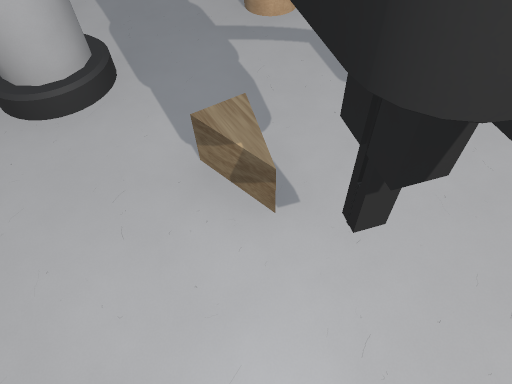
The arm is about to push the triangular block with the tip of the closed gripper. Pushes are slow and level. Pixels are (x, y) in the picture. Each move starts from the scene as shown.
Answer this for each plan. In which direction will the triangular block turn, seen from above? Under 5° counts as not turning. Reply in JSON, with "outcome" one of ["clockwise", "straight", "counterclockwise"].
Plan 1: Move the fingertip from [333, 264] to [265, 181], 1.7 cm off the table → {"outcome": "straight"}
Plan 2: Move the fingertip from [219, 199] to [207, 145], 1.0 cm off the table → {"outcome": "clockwise"}
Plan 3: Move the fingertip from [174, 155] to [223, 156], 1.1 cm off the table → {"outcome": "clockwise"}
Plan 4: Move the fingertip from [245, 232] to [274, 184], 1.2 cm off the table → {"outcome": "counterclockwise"}
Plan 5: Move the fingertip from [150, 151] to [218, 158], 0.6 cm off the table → {"outcome": "clockwise"}
